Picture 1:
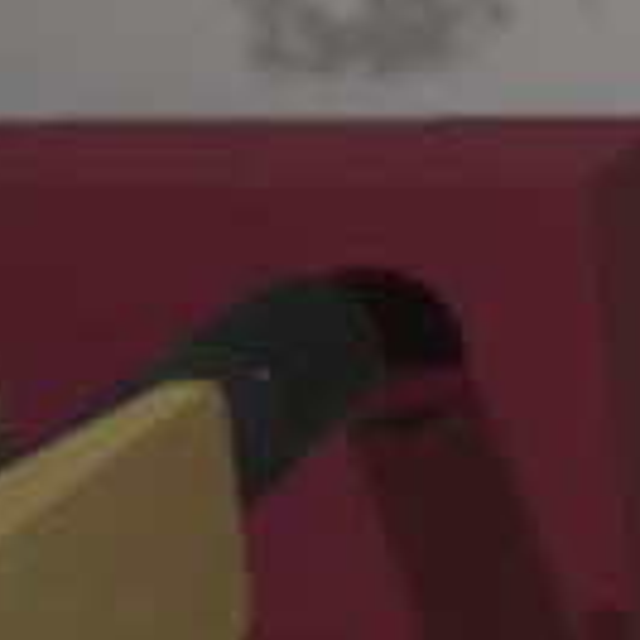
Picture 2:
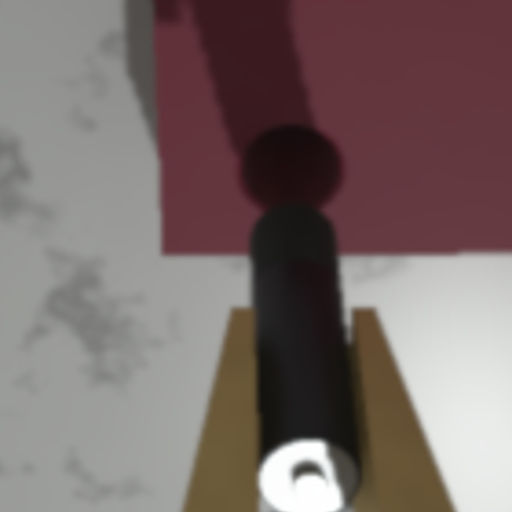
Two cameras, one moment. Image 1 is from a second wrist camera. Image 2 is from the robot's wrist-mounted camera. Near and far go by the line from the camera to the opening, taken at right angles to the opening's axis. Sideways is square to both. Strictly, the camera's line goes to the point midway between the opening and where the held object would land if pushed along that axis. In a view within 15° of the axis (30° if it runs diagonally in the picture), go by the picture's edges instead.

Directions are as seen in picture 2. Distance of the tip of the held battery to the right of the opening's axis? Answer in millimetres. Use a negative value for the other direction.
-0.3
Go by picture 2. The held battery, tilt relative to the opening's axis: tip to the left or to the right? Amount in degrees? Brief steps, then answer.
Tip at [292, 239]
30 mm back along its center line: [303, 392]
If it were straight, that would be at [303, 397]
The difference has a component of 0.5 px to the right
At about 9.56 px/mm, that's 0.5 / 9.56 = 0.1 mm
Its rear end leans asin(0.1 / 30) = 0° that way
So: 0 degrees
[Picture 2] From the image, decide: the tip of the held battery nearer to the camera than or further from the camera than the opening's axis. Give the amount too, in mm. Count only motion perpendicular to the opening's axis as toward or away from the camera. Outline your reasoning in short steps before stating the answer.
Picture 2: tip at [292, 239], opening at [290, 170]
Picture 1: tip at [306, 348], opening at [375, 353]
Let g be the gap along the axis, d the offset away from picture 2's camera, and s the offset to the right in picture 2
s ≈ -0.3 mm
In picture 2 it looks 8.1 mm out along the axis: 0.52 g + 0.86 d = 8.1
In picture 1 it looks 2.9 mm out along the axis: 0.53 g - 0.46 d + 0.71 s = 2.9
Solving: g = 9.2 mm, d = 3.8 mm
So: further, 3.8 mm
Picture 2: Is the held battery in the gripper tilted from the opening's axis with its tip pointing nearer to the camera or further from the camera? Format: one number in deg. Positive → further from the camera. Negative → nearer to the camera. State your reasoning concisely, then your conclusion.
If it were straight, the held battery would be seen about 34° from end-on
It's seen about 32° from end-on
Its rear end leans 34 - 32 = 2° nearer to the camera, so its tip points further from the camera
So: 2
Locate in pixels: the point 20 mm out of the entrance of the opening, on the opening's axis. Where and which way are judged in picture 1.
[228, 471]
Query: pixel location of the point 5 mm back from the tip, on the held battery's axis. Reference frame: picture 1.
[268, 378]
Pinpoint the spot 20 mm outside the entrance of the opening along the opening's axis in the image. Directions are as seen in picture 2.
[297, 263]
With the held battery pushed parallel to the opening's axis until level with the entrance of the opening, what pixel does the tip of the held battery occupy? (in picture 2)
[290, 198]
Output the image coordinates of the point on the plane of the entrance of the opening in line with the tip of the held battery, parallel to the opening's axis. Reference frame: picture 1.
[369, 301]
